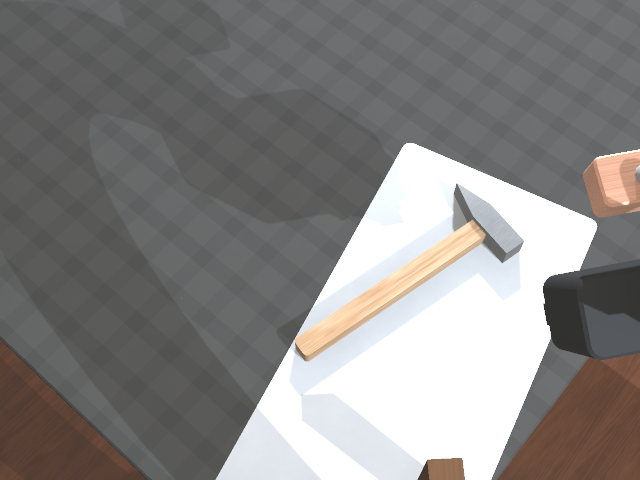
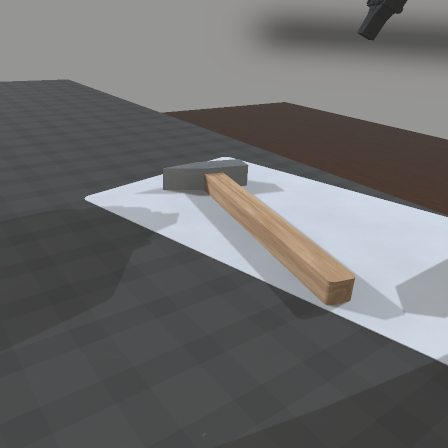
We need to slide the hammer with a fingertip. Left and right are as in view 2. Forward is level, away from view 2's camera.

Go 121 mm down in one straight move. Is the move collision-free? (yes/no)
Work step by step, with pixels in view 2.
Path of the gripper's tip: (365, 36) to (344, 165)
Height above the table: 144 mm to 23 mm
Nothing is in the way.
Answer: yes
